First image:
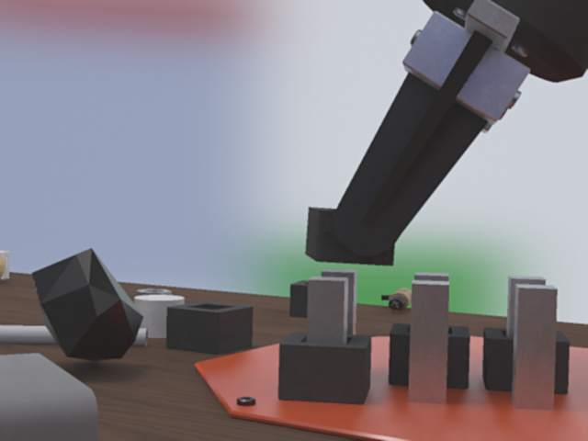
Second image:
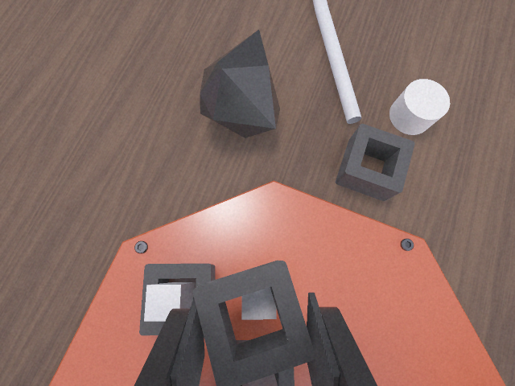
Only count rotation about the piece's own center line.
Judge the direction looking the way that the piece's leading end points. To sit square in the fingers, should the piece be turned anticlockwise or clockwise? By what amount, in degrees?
Clockwise, 17°

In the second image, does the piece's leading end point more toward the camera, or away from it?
Away

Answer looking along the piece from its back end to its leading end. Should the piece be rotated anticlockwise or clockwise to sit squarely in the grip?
Clockwise

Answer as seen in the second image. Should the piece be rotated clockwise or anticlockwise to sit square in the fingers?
Clockwise
